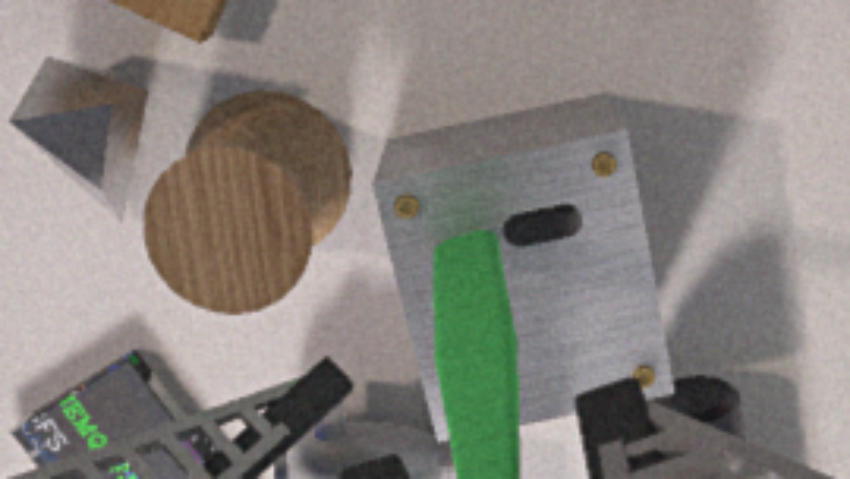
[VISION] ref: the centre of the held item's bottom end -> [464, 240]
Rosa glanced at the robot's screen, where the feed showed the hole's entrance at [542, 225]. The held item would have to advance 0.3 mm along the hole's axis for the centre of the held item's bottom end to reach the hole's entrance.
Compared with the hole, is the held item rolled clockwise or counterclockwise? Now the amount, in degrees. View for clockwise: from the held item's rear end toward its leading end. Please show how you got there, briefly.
Across its leading end, its midline runs from [445, 246] to [483, 234]
Matched to the hole, that would run from [445, 244] to [484, 236]
So it's rolled about 5° counterclockwise
Answer: Counterclockwise, 5°
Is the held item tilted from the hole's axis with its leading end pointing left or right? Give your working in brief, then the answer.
Leading end at [464, 240]
50 mm back along its center line: [476, 351]
If it were straight, that would be at [462, 343]
The difference has a component of 12.9 px right
At about 6.79 px/mm, that's 12.9 / 6.79 = 1.9 mm
Its rear end leans asin(1.9 / 50) = 2° that way, so its leading end points left
Answer: Left
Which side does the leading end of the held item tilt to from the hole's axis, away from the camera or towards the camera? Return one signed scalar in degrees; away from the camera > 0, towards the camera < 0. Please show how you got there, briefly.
If it were straight, the held item would be seen about 18° from end-on
It's seen about 19° from end-on
Its rear end leans 19 - 18 = 1° away from the camera, so its leading end points towards the camera
Answer: -1
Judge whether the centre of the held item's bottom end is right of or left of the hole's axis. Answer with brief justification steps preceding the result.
Leading end at [464, 240], hole at [542, 225]
Gap along the axis ≈ 0.3 mm
Pushed straight in, it lands at [464, 240]
Its miss has a component of 79.2 px left
Scale that way ≈ 5.3 px/mm
Offset = 79.2 / 5.3 = 14.9 mm
Answer: Left
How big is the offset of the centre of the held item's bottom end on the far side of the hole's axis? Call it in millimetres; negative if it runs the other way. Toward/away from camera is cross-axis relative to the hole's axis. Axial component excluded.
1.5
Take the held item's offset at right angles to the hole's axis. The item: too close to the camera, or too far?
Too far
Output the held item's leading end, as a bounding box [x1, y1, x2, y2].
[445, 230, 483, 250]
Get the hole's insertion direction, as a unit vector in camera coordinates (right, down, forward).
[0.00, -0.24, 0.97]
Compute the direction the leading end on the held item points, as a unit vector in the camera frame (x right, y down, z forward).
[-0.04, -0.26, 0.96]
